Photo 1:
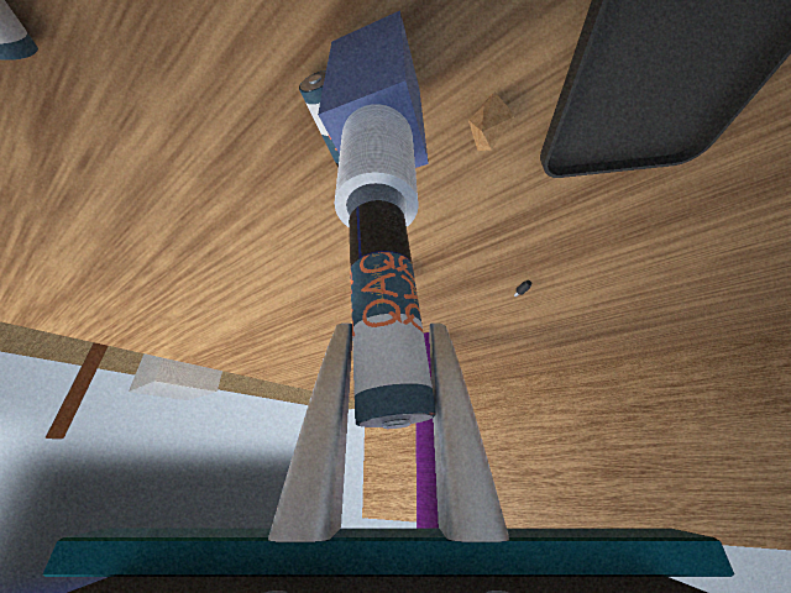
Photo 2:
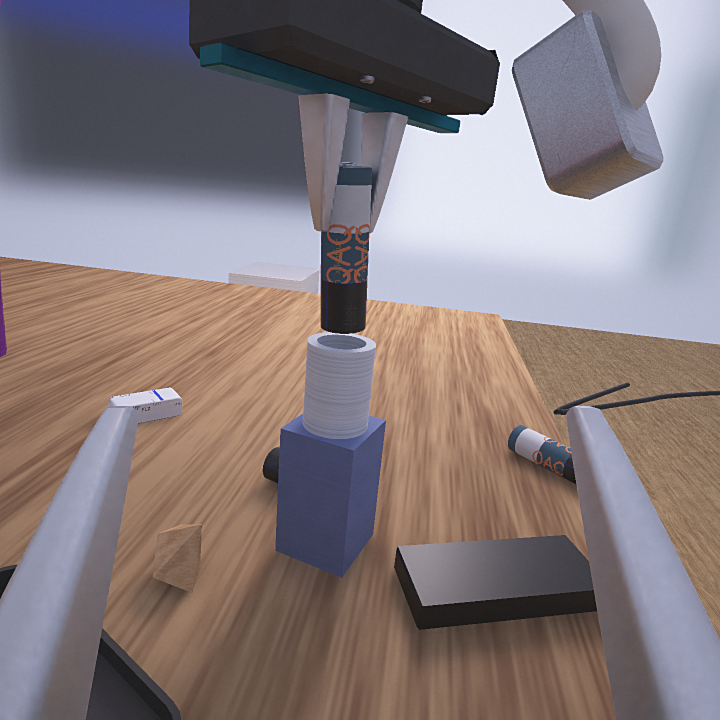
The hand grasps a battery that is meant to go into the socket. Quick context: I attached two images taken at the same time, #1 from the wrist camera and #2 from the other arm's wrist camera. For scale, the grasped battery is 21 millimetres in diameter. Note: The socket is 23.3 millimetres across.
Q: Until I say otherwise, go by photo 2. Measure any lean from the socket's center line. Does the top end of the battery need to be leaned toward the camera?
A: No
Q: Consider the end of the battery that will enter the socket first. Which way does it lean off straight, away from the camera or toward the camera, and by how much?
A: Away from the camera, 3°
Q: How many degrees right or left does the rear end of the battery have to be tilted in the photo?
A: 3° right.
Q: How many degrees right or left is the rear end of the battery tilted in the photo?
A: 3° left.
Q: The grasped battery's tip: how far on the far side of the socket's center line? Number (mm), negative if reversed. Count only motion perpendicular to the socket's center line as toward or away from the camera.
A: -0.2
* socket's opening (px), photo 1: (376, 208)
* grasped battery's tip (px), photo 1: (377, 221)
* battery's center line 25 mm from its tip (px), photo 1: (382, 276)
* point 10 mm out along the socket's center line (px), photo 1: (376, 227)
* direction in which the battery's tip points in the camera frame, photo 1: [-0.10, -0.86, 0.50]
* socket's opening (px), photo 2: (341, 341)
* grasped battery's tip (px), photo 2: (343, 327)
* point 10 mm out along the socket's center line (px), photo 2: (343, 321)
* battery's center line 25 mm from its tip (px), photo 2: (344, 273)
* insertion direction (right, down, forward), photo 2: [-0.09, 0.94, 0.32]
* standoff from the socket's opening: 7.1 mm
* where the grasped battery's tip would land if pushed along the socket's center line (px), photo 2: (341, 341)
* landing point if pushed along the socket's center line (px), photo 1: (377, 207)
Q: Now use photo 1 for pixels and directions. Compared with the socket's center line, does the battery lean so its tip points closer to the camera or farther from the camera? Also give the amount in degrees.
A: 0 deg
